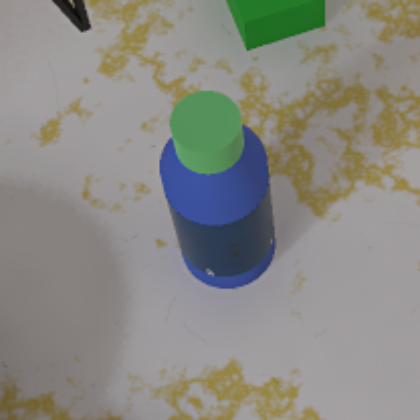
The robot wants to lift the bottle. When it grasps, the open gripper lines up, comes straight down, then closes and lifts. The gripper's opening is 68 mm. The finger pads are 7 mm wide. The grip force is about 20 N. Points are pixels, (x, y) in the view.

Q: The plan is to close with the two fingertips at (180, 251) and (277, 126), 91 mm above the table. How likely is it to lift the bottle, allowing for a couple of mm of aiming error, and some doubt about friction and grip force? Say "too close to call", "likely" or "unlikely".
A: unlikely
